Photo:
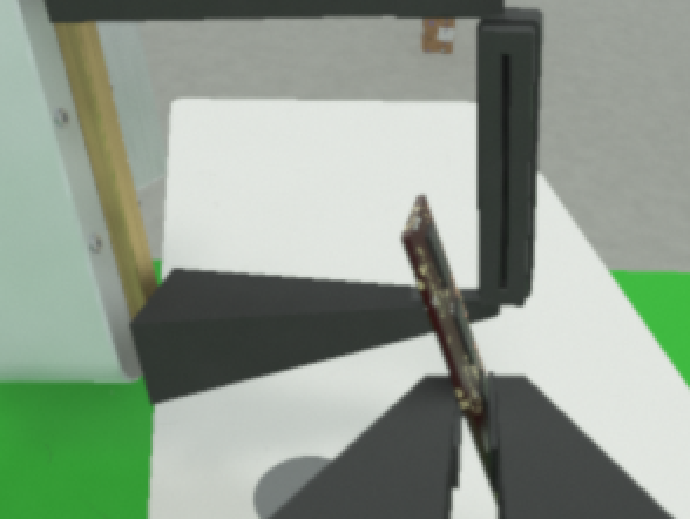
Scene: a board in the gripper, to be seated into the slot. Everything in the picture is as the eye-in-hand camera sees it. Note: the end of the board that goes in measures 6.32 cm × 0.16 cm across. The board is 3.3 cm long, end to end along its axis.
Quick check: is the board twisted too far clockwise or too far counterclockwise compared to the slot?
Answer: counterclockwise

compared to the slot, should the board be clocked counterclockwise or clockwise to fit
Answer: clockwise

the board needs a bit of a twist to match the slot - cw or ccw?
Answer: cw

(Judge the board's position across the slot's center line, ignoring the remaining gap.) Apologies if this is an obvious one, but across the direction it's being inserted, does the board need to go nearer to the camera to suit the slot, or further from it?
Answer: nearer

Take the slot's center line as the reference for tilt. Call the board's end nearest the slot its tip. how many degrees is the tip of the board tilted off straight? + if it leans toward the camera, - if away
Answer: -12°

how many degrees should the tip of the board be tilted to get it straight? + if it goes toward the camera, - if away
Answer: +12°

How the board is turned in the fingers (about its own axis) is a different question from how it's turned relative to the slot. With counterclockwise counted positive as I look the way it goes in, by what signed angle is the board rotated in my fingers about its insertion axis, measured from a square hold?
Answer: 18°

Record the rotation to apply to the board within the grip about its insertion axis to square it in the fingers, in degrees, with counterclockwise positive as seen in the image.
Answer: -18°

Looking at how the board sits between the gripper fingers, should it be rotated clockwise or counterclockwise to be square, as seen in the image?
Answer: Clockwise

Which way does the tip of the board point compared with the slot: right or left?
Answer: Left

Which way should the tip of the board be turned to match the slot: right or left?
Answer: Right

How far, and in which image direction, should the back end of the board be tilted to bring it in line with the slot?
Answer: 4° to the left
